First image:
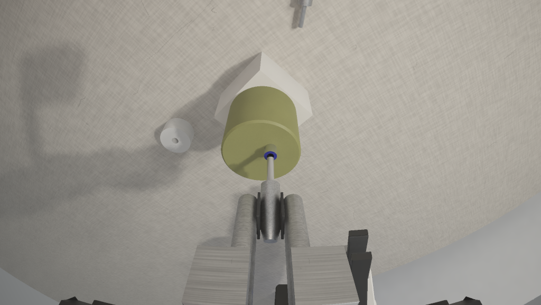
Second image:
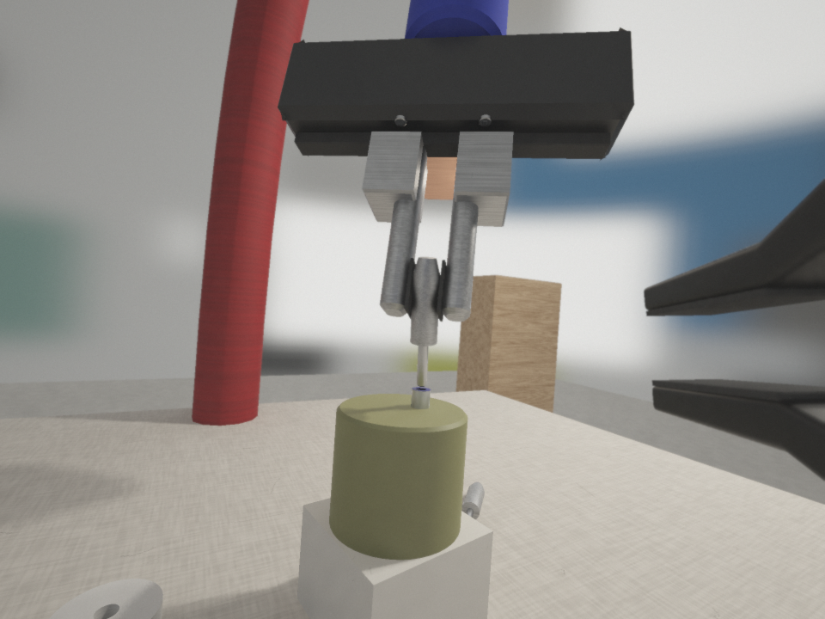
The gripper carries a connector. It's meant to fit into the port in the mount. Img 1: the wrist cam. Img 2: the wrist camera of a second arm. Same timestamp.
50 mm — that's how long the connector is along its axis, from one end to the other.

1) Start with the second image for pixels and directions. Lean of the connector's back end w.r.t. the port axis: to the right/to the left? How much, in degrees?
1° left
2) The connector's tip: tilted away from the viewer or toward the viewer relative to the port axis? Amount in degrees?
13° away
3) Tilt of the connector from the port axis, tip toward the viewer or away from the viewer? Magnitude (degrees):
13° away
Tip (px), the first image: (270, 157)
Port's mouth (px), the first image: (270, 156)
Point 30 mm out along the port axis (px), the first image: (270, 195)
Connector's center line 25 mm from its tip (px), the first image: (270, 196)
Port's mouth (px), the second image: (421, 389)
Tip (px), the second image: (421, 385)
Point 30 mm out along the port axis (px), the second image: (426, 313)
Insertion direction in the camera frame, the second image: [-0.07, 1.00, 0.01]
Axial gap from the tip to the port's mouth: 1.5 mm
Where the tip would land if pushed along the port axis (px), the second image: (421, 389)
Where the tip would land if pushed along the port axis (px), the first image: (270, 156)
